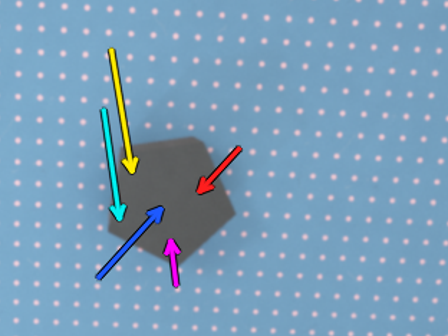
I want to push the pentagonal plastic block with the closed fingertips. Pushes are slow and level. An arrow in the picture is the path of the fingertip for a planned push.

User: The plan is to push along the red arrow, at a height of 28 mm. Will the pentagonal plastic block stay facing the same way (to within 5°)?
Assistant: No
